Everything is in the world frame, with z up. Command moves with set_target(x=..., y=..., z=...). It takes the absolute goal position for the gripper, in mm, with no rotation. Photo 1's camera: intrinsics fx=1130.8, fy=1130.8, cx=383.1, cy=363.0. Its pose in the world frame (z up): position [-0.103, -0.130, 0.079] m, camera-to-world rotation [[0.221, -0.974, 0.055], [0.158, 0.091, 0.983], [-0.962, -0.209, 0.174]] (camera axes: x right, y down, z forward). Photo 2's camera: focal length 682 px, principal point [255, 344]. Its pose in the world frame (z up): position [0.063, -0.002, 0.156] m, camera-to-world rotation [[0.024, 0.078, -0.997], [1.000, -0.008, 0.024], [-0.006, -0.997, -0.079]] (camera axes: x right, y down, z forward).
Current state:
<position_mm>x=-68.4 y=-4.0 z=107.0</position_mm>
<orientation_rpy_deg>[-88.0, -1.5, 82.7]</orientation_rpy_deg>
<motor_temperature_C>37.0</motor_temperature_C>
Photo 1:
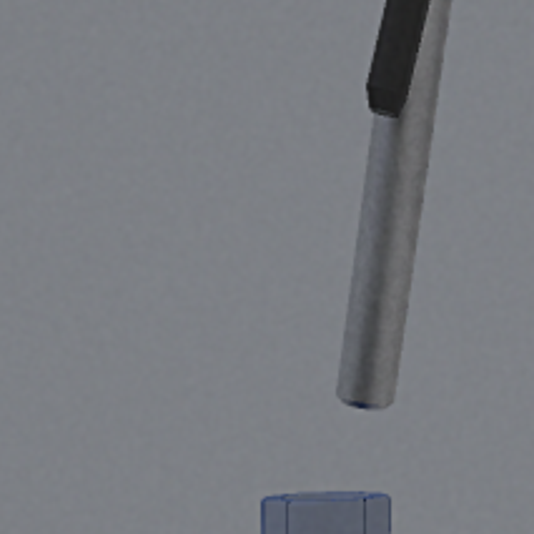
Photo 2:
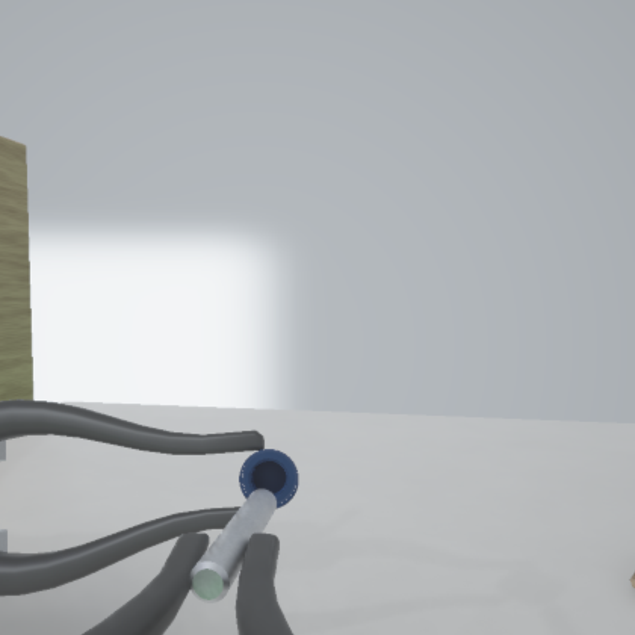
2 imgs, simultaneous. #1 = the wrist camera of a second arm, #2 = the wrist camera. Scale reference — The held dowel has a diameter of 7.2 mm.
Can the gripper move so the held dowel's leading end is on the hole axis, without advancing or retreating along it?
set_target(x=-69.6, y=-2.6, z=112.1)
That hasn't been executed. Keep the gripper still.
set_target(x=-68.4, y=-4.0, z=107.0)
